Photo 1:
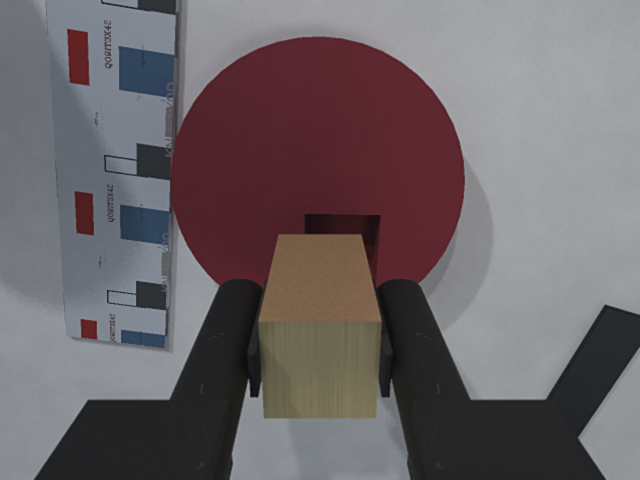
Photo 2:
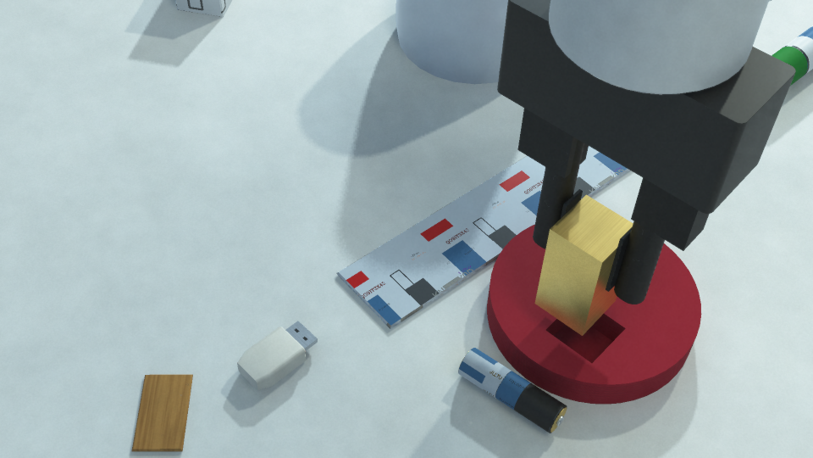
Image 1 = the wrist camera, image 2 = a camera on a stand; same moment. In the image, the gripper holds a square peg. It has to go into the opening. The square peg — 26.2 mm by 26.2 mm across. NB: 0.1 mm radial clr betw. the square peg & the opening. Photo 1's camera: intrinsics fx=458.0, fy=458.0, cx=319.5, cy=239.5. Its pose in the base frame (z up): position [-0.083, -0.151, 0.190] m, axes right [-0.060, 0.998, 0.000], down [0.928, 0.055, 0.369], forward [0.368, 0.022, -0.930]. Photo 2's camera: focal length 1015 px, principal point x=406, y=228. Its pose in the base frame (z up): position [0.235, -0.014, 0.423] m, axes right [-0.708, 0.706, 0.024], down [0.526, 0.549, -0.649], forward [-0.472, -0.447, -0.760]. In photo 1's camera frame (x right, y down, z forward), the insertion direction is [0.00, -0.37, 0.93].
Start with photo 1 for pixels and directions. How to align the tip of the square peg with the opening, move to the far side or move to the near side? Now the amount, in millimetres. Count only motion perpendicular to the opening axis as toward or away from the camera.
near side, 0.9 mm
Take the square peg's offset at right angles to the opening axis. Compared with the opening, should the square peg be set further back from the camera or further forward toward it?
Further forward
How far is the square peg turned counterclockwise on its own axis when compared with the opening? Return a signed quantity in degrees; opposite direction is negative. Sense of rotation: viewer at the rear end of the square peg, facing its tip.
1
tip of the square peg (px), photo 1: x=319, y=271
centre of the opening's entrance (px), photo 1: x=341, y=249
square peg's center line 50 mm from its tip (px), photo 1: x=319, y=367
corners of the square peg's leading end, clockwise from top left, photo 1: x=278, y=234, x=361, y=234, x=358, y=306, x=281, y=306
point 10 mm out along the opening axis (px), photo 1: x=342, y=261
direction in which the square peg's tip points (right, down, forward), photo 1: [0.00, -0.37, 0.93]
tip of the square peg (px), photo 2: x=575, y=302
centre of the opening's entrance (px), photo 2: x=585, y=329
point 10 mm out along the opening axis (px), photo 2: x=589, y=316
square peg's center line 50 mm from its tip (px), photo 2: x=593, y=230
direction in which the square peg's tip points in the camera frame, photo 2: [-0.02, 0.65, 0.76]
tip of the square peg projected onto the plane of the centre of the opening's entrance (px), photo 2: x=570, y=321
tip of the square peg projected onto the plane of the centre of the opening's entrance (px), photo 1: x=319, y=253
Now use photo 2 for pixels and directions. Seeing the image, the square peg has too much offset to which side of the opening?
The left
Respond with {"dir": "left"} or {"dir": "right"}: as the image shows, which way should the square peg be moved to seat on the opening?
{"dir": "right"}
